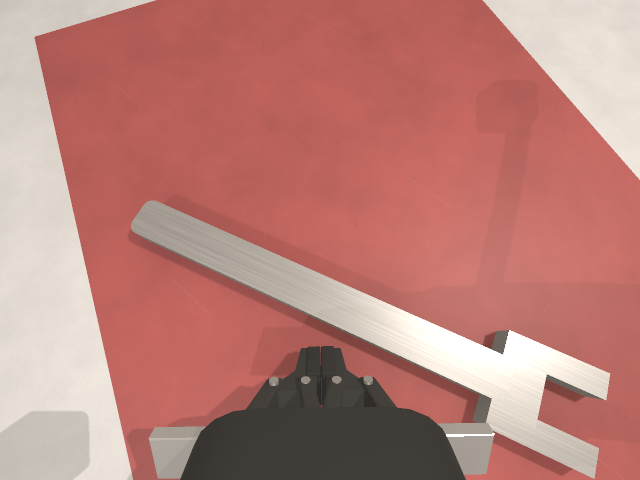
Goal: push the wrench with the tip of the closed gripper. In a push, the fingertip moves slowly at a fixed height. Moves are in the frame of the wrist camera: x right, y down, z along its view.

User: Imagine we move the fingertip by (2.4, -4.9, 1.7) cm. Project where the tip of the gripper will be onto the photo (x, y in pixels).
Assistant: (359, 271)

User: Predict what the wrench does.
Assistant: It slides, and turns clockwise by about 20° (seen from above).
